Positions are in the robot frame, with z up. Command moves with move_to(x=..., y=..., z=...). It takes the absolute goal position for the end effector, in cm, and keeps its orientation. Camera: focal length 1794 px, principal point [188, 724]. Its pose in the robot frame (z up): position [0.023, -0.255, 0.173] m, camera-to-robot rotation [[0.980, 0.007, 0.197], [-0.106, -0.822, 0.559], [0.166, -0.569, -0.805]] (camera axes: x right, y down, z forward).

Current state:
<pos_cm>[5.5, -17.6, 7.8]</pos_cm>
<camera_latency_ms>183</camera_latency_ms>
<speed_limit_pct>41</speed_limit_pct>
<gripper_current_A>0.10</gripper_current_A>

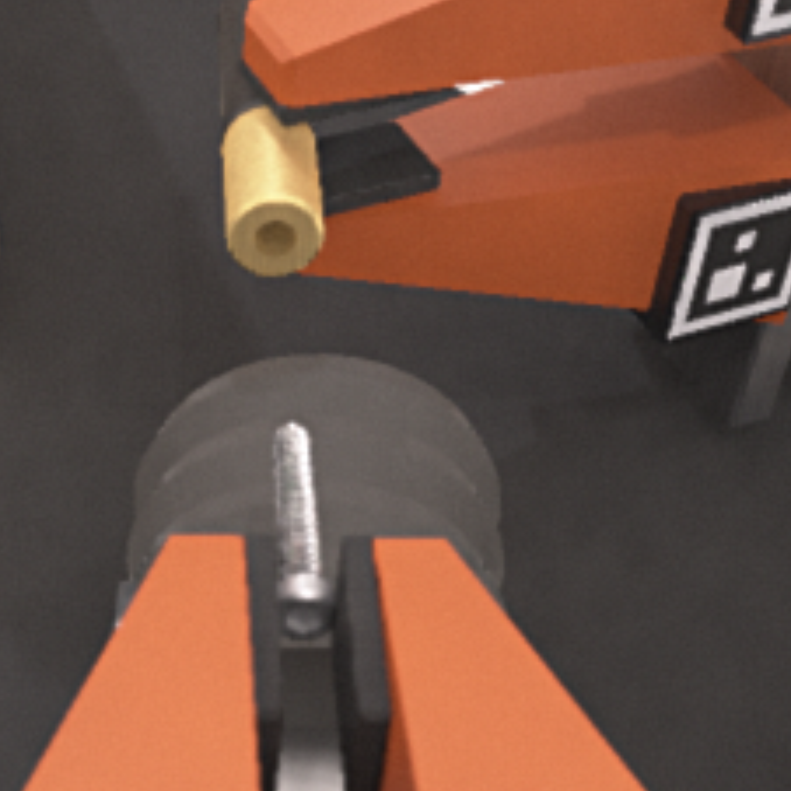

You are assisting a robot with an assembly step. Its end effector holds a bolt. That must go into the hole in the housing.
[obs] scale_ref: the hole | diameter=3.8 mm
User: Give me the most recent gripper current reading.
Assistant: 0.10 A
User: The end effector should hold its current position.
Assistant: move_to(x=5.5, y=-17.6, z=7.8)
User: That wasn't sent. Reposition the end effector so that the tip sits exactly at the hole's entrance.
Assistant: move_to(x=5.9, y=-14.7, z=7.4)
